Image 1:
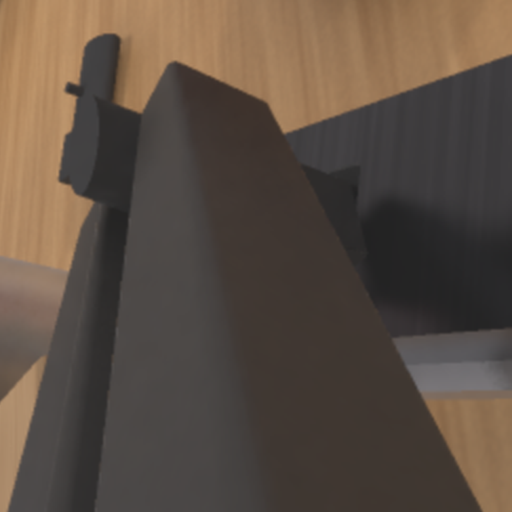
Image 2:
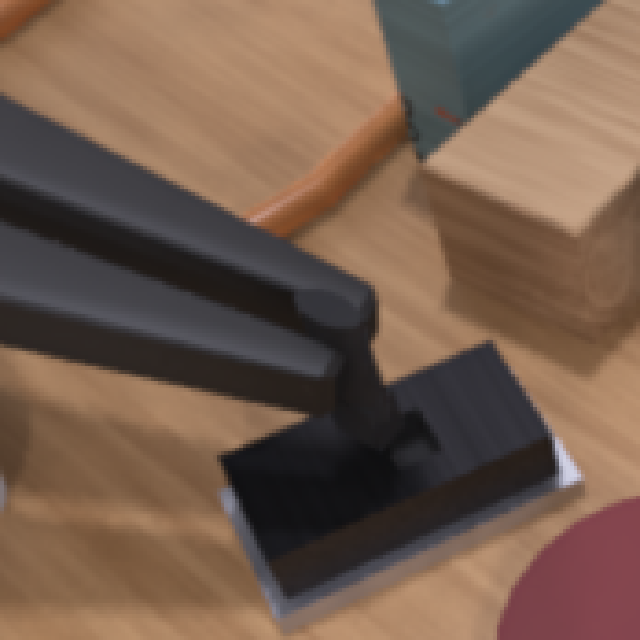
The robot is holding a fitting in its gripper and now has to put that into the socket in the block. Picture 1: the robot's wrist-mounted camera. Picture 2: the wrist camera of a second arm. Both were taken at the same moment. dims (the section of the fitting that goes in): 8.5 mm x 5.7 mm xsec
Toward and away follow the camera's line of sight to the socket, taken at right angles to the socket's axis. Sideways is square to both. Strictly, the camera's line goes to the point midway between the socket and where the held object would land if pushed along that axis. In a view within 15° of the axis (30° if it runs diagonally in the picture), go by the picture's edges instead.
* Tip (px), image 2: (370, 428)
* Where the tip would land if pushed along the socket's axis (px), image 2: (374, 436)
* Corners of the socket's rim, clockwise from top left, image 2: (376, 425), (417, 407), (442, 449), (400, 468)
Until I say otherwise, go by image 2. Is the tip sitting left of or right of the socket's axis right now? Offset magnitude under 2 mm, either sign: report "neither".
Left
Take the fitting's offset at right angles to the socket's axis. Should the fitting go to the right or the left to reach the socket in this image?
The right
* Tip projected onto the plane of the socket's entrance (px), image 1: (359, 241)
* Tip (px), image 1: (340, 235)
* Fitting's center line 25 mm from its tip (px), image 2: (329, 311)
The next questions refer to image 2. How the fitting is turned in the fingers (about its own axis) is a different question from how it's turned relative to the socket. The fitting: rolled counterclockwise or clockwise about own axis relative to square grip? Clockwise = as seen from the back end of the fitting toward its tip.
Clockwise
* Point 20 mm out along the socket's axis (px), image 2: (376, 344)
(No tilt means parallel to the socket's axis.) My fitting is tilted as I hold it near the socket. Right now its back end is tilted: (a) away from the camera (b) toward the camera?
b
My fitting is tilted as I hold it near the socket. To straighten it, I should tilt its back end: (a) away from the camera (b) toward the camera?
a
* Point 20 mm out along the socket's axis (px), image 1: (146, 160)
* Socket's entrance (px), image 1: (332, 218)
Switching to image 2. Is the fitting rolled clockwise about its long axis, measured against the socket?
No
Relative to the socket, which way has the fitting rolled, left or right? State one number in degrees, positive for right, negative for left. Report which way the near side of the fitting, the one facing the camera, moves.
29
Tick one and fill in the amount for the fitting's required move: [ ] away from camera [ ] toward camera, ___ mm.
Toward camera, 2.3 mm
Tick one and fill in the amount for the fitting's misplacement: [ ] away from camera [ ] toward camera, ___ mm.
Away from camera, 2.3 mm
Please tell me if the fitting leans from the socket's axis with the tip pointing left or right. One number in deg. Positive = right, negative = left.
-1
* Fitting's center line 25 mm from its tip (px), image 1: (92, 146)
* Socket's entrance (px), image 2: (409, 437)
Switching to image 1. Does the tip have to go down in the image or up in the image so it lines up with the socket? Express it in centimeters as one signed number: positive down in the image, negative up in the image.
-0.13
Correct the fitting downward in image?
No
